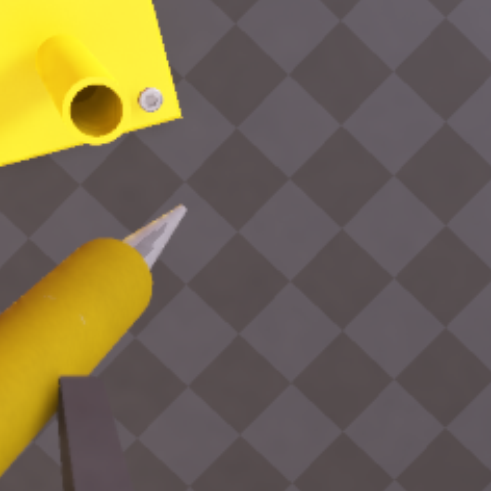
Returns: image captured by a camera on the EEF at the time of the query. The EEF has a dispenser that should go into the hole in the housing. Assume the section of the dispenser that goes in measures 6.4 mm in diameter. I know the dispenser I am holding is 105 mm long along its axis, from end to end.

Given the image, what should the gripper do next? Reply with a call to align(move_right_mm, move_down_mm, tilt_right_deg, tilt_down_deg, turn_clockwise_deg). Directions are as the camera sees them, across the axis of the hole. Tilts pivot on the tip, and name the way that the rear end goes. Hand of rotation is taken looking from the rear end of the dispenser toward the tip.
align(-8.3, -8.7, 21, -1, 0)
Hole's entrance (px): (96, 110)
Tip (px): (181, 209)
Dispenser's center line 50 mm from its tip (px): (83, 306)
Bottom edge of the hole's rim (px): (96, 137)
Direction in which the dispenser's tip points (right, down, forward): [0.34, -0.10, 0.93]

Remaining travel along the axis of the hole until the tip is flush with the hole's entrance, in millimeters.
Can't tell exactly from nearly end-on: roughly 20 to 47 mm. A side view would help.
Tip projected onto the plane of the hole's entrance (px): (147, 163)
